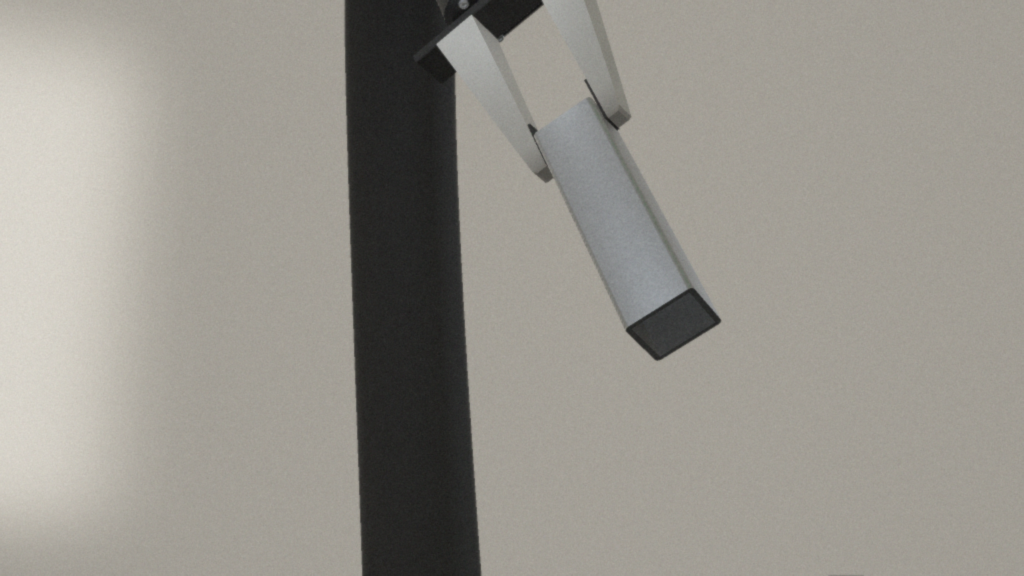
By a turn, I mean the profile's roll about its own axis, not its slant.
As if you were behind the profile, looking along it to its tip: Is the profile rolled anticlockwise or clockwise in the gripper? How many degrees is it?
4.9 deg anticlockwise
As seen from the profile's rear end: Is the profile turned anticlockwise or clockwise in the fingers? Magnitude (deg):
4.9 deg anticlockwise
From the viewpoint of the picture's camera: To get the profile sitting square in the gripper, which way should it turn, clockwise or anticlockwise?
Anticlockwise
